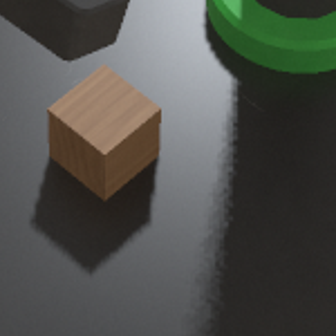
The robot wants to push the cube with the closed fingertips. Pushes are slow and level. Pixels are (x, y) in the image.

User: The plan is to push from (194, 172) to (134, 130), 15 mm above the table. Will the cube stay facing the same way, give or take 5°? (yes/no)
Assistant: no
